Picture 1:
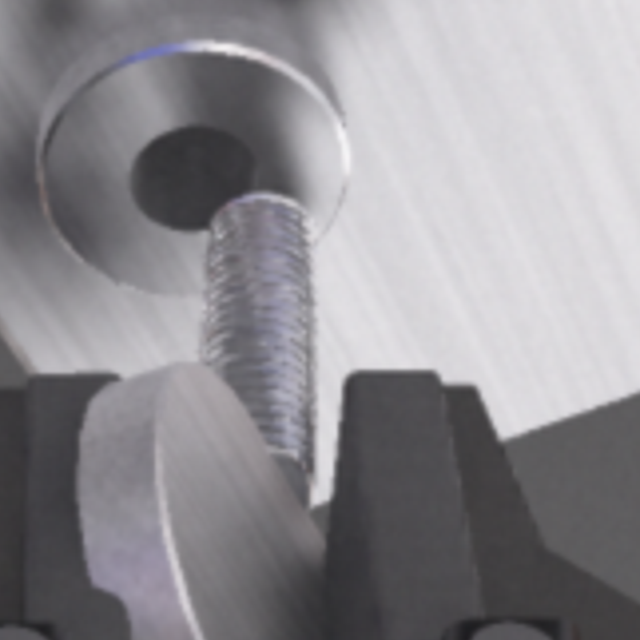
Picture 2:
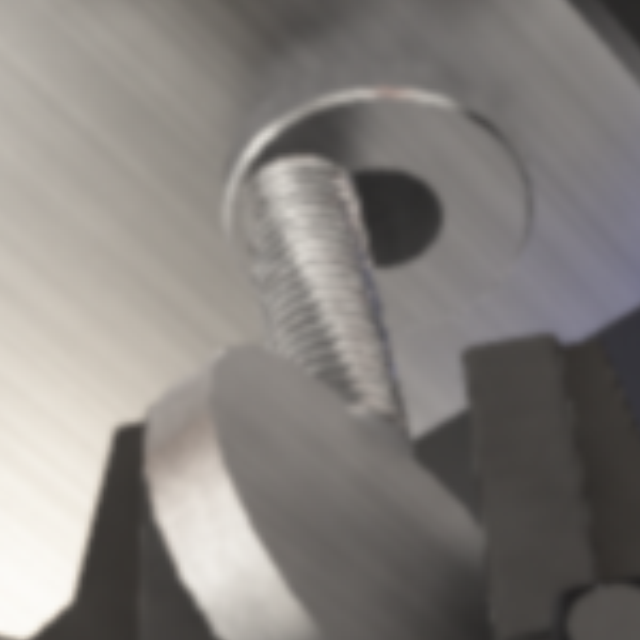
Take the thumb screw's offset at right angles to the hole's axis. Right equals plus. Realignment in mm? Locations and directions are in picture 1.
-4.5 mm

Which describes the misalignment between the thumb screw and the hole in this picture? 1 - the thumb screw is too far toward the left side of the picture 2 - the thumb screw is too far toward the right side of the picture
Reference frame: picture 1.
2

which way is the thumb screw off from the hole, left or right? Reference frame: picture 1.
right

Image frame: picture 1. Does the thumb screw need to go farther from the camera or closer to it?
Closer to the camera, by 4.5 mm.

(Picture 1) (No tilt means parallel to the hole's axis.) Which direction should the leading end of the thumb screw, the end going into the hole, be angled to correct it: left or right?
left
